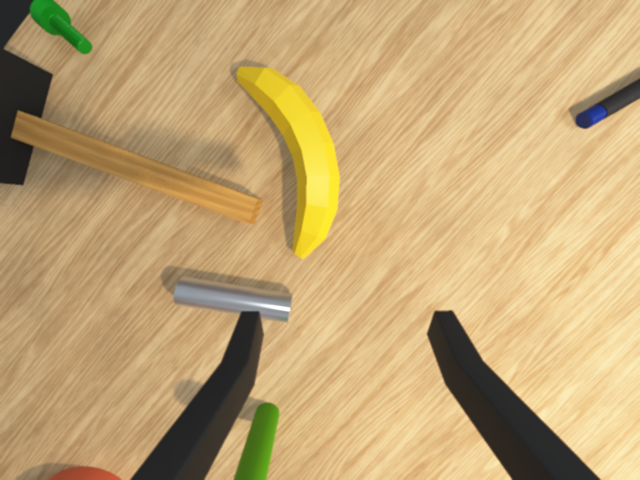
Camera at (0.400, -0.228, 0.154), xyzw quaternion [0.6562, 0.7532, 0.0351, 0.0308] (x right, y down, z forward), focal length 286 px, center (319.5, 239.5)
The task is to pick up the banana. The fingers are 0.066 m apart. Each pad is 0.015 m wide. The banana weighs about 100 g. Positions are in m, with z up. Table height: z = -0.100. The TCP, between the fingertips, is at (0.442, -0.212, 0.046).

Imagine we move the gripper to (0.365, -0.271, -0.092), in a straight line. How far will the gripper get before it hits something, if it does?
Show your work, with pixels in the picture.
Path of the gripper's tip: (346, 323) to (276, 165)
Height above the table: 0.146 m to 0.008 m
After 0.137 m, a finger hits the banana at (326, 188).
Answer: About 0.137 m
